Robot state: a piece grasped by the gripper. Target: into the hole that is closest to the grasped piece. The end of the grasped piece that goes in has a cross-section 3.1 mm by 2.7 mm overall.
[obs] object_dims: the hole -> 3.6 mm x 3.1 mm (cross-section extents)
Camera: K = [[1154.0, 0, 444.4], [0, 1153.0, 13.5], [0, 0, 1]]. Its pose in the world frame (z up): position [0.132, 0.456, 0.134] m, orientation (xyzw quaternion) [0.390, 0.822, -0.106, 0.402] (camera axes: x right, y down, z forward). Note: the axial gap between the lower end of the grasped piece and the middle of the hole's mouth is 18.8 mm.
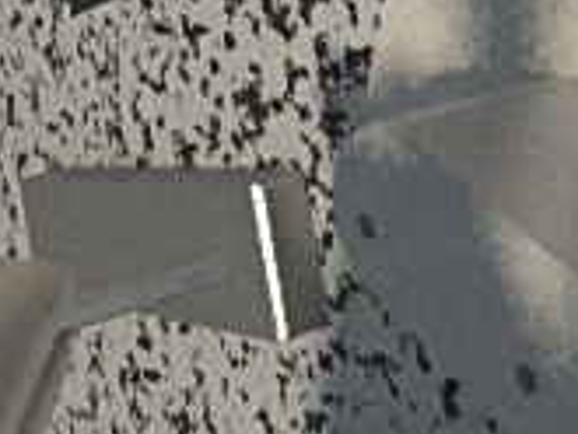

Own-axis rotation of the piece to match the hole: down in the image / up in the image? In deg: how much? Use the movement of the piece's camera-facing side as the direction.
Unclear from this view: probably between 7 degrees up and 47 degrees down. I'd look again from closer, or from another side.
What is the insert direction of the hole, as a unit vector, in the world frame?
[0.00, 0.00, -1.00]
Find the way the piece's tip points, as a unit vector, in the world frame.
[0.03, 0.01, -1.00]
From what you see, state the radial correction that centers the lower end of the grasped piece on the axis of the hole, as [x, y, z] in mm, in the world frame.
[-0.1, 0.6, 0.0]
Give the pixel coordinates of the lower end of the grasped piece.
(224, 268)
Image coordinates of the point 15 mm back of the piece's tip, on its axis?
(93, 308)
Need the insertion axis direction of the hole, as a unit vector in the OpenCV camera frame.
[0.74, -0.14, 0.65]
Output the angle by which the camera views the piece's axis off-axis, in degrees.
61 degrees
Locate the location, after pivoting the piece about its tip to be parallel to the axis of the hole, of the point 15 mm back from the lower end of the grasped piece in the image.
(93, 311)
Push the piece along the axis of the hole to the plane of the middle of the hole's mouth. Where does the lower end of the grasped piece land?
(362, 223)
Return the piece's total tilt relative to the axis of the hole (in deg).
2 degrees
